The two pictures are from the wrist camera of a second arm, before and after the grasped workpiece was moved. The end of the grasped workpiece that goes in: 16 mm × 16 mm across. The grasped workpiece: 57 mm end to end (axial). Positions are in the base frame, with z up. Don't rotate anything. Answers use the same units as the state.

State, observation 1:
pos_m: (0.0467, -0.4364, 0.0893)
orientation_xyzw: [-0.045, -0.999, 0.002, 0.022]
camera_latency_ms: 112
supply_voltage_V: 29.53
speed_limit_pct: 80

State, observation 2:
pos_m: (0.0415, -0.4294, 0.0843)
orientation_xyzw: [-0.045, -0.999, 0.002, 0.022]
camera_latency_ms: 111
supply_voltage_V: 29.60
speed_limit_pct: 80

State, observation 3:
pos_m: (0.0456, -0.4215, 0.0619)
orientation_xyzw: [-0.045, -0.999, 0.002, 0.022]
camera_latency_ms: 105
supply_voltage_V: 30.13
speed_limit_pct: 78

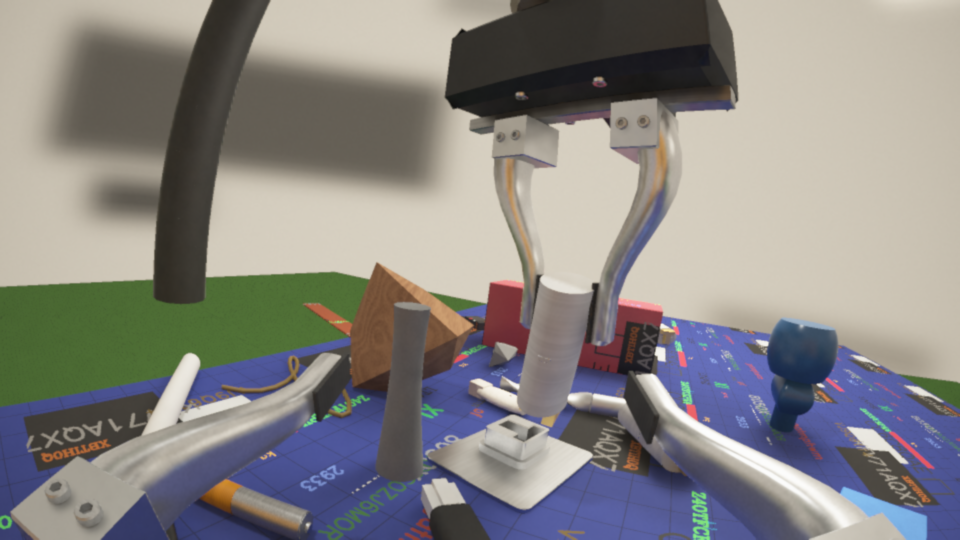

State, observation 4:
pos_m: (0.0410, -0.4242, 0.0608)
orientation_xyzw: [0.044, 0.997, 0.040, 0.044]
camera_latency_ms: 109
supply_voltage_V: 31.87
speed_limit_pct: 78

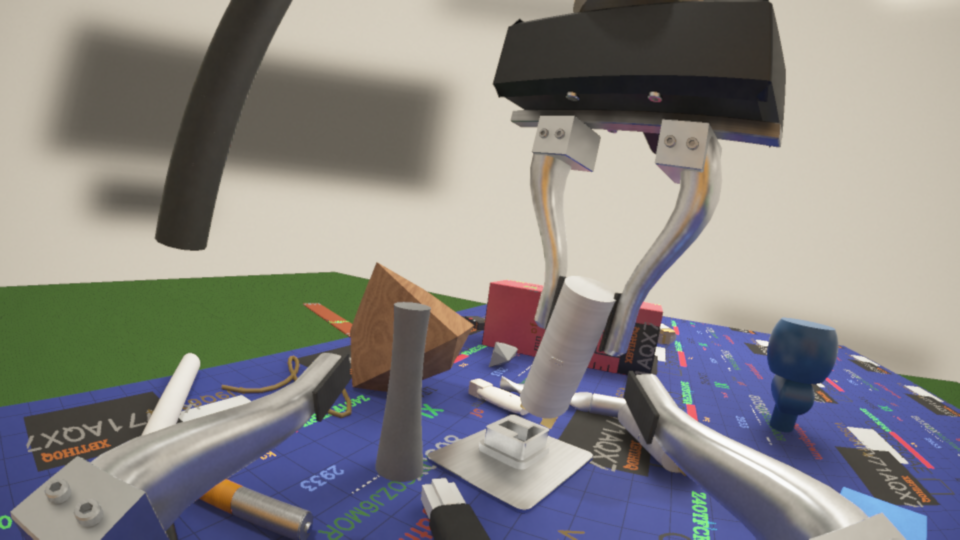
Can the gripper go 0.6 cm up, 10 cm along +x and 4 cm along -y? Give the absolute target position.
(0.1410, -0.4642, 0.0668)
